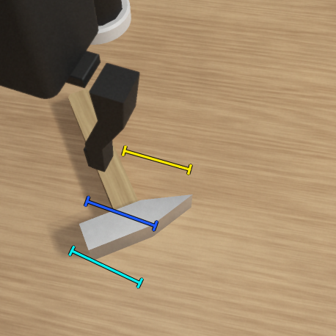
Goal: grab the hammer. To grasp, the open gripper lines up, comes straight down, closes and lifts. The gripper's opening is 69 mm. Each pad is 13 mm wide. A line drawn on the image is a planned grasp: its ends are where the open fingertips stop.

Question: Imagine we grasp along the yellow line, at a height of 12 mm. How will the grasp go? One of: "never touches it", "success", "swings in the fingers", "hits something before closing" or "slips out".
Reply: hits something before closing
